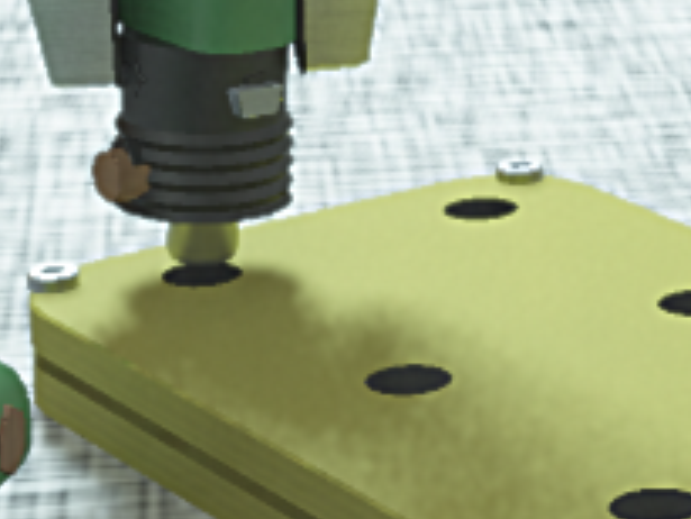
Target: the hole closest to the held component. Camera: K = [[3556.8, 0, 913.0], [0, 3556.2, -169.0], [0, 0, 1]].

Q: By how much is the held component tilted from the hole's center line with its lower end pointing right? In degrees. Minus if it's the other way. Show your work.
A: Lower end at x=202, y=255
30 mm back along its center line: x=206, y=3
If it were straight, that would be at x=191, y=4
The difference has a component of 14.6 px right
At about 8.96 px/mm, that's 14.6 / 8.96 = 1.6 mm
Its upper end leans asin(1.6 / 30) = 3° that way, so its lower end points left
So: -3

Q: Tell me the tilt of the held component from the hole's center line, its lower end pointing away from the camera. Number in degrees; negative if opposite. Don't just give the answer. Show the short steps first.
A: Lower end at x=202, y=255
30 mm back along its center line: x=206, y=3
If it were straight, that would be at x=191, y=4
The difference has a component of 0.5 px away from the camera
At about 2.17 px/mm, that's 0.5 / 2.17 = 0.2 mm
Its upper end leans asin(0.2 / 30) = 0° that way
So: 0
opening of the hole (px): x=201, y=274
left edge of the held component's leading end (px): x=170, y=256
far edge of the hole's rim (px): x=201, y=261
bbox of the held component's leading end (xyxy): [170, 246, 233, 265]
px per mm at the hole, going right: 8.9
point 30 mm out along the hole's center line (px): x=190, y=21
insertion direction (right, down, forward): [0.00, 0.98, 0.20]
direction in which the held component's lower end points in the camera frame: [-0.05, 0.98, 0.19]
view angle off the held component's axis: 72 degrees
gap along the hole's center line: 1.6 mm
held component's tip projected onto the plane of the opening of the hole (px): x=202, y=268
